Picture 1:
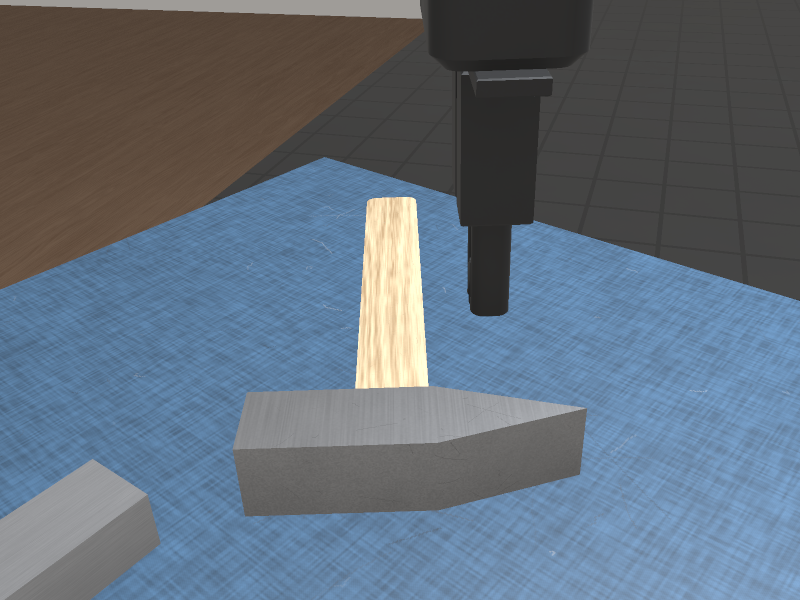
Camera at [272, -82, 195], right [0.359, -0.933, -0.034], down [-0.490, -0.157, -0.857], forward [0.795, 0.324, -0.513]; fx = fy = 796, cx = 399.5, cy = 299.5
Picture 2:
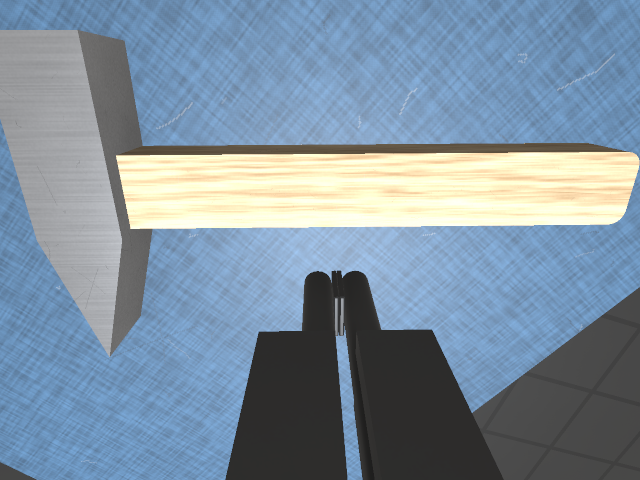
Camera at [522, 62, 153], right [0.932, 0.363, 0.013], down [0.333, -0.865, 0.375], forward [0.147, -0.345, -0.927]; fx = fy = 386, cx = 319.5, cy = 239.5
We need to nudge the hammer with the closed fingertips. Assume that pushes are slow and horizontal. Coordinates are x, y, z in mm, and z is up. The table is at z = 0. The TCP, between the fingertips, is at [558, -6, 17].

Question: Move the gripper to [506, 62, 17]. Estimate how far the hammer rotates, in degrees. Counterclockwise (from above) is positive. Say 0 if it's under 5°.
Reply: 46

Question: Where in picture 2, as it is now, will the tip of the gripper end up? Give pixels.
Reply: [266, 62]

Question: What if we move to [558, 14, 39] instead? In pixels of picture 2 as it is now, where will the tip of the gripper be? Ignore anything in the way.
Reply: [363, 270]
